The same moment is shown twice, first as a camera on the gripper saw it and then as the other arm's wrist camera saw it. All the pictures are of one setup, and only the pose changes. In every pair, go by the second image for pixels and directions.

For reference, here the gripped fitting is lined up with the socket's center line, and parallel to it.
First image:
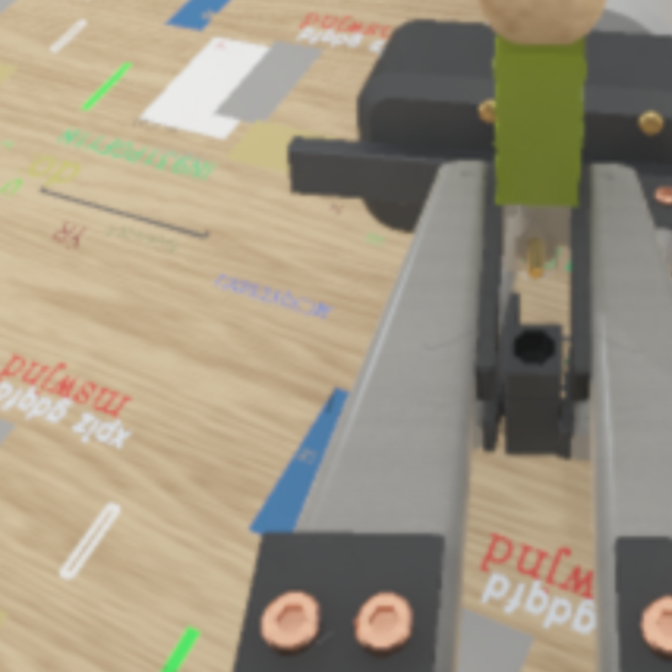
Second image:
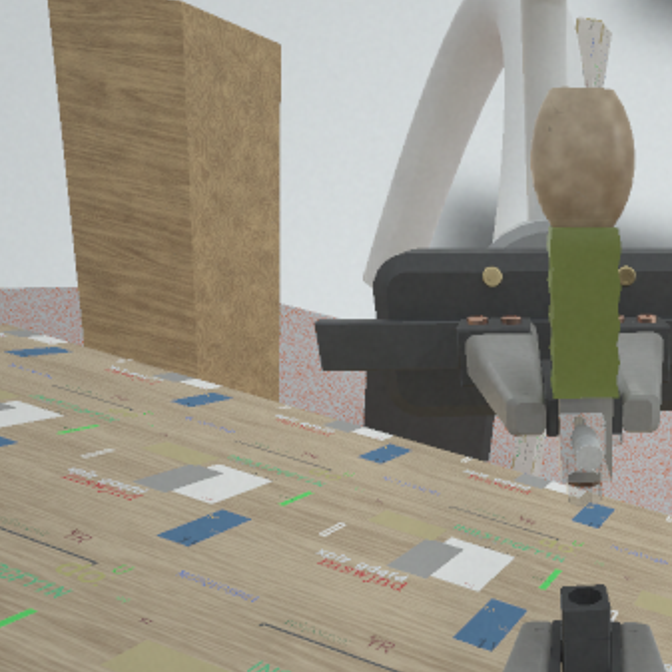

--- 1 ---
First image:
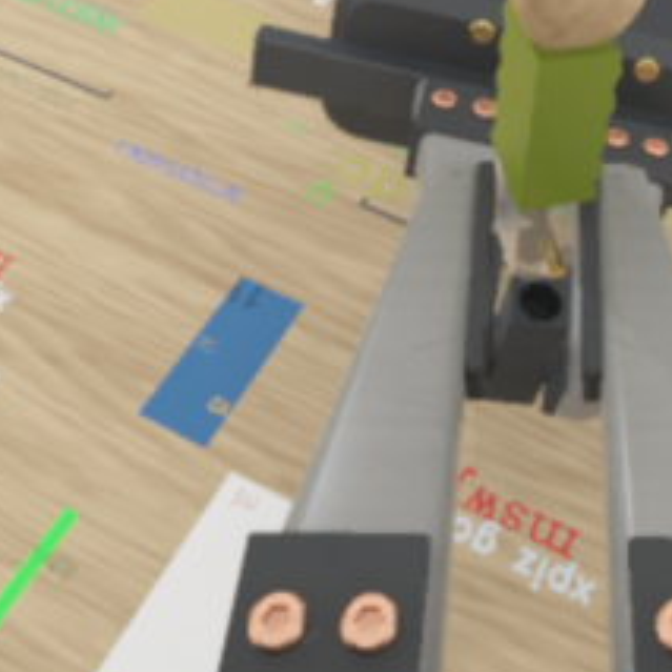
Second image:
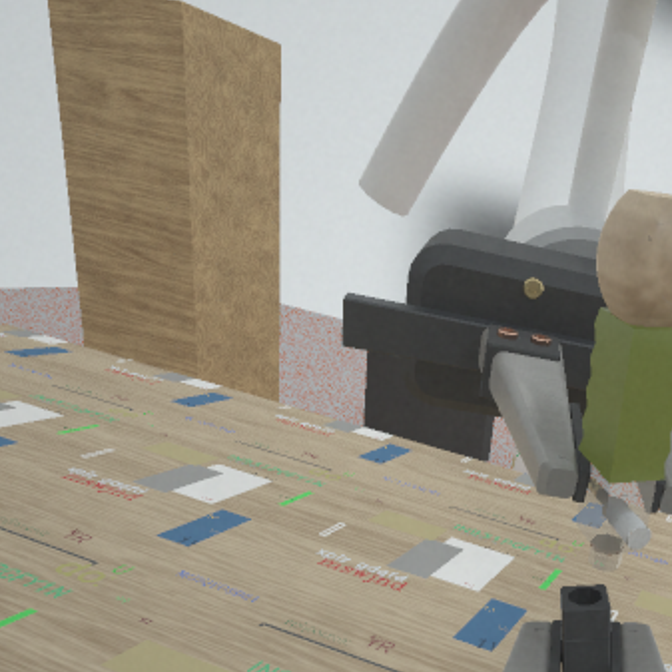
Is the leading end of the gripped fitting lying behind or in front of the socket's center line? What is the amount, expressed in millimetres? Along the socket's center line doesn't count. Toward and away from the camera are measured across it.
In front, 0.8 mm

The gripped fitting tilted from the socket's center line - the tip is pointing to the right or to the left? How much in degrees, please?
Left, 8°

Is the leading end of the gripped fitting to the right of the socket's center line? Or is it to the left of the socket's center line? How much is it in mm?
Right, 3.7 mm
